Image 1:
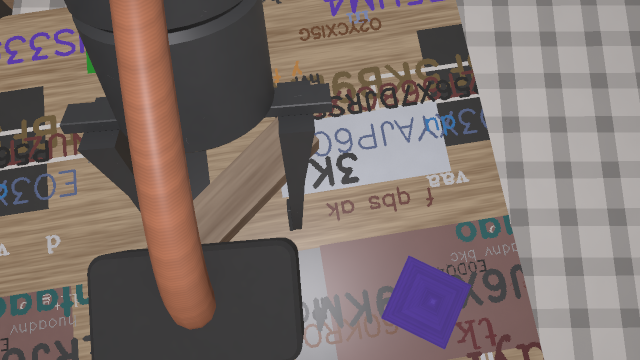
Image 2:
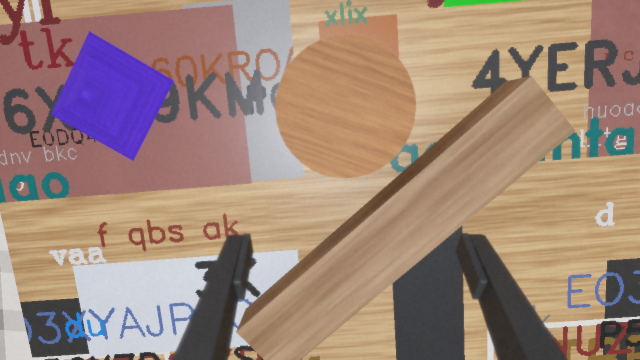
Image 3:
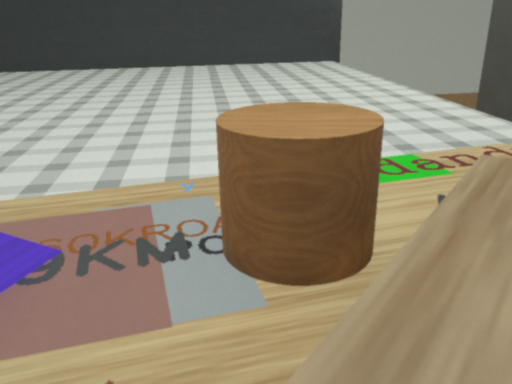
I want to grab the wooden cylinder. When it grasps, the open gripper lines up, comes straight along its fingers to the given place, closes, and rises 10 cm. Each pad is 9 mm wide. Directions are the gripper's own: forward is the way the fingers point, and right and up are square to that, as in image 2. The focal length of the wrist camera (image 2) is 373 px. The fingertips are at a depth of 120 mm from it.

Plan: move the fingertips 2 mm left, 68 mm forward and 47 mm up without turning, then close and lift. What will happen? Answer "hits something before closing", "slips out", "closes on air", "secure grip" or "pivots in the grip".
closes on air
